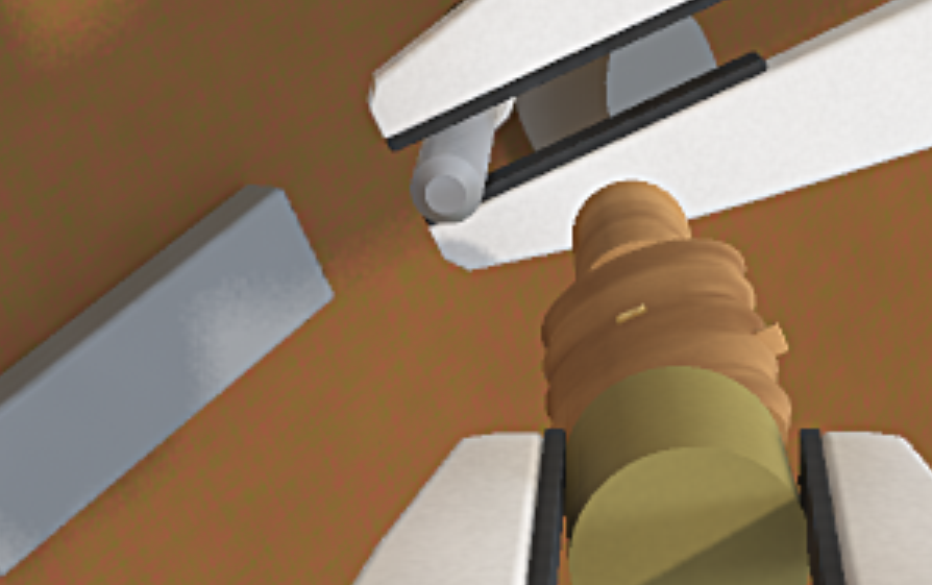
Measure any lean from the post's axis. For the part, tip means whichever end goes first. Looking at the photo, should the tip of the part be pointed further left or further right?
It should be pointed further right.
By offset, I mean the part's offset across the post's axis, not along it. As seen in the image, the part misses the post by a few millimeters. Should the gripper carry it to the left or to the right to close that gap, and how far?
To the left, 18.7 mm
